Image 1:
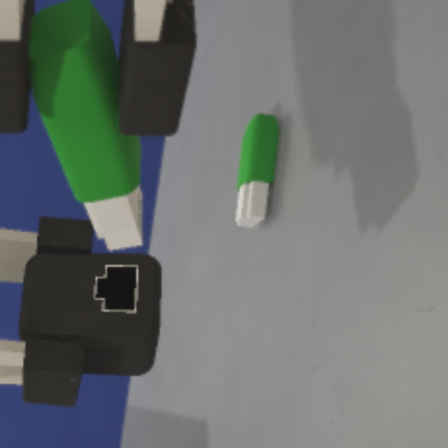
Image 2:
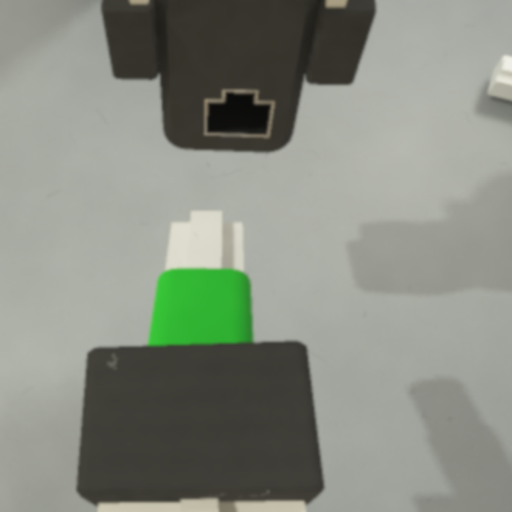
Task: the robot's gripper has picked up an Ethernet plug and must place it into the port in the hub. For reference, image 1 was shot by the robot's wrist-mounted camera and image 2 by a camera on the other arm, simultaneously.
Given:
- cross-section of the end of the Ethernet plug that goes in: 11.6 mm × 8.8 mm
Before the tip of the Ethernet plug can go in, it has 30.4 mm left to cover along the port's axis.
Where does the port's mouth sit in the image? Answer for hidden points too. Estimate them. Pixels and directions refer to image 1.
[120, 288]

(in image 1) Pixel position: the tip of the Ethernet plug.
[126, 224]

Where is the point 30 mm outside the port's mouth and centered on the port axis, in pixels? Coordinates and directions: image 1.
[125, 208]

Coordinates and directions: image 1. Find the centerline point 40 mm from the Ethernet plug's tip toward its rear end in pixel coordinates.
[67, 51]

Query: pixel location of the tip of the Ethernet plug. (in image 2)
[206, 238]

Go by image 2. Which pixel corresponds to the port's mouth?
[238, 118]

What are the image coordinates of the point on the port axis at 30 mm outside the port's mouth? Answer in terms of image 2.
[231, 236]

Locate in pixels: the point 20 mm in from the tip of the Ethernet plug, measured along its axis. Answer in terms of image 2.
[202, 320]

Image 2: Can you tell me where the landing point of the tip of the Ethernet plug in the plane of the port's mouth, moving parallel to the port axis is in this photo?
[216, 119]

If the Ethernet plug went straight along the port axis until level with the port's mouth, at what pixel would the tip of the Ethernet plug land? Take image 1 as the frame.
[121, 303]

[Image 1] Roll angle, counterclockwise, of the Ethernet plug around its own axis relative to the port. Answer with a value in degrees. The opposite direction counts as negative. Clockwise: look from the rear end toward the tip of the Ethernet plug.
2

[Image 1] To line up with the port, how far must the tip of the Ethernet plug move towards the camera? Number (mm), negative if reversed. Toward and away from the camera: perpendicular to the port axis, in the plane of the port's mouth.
-4.2

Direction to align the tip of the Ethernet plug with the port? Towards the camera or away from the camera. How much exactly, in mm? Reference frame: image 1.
away, 4.2 mm

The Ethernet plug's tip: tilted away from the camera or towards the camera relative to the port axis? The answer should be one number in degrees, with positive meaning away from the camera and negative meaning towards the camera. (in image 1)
-2

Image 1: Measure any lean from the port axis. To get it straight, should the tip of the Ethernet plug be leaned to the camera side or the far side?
Lean it 2° to the far side.
